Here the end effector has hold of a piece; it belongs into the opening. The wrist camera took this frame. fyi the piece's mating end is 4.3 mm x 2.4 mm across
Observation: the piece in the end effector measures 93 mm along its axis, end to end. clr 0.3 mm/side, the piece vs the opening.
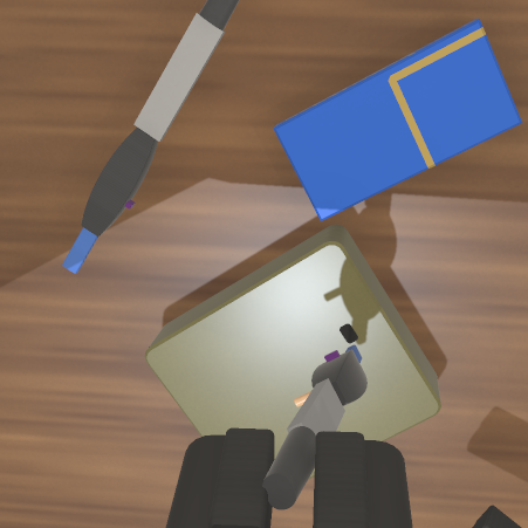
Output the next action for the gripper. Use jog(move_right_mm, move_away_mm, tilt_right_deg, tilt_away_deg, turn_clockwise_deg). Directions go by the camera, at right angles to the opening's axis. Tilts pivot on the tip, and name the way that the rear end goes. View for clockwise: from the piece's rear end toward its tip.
jog(-2.0, -2.8, 5, 10, -3)
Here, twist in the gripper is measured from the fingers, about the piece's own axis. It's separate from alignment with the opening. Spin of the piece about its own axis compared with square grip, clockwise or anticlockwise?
Anticlockwise
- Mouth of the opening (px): (348, 333)
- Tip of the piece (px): (354, 353)
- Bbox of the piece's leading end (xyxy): [346, 343, 363, 363]
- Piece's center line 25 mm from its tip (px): (341, 376)
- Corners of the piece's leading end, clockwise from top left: (346, 348), (355, 343), (363, 359), (354, 363)
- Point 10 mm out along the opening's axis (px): (347, 348)
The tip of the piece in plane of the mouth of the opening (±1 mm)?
No
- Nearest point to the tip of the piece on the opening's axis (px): (347, 342)
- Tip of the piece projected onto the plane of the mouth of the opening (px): (355, 344)
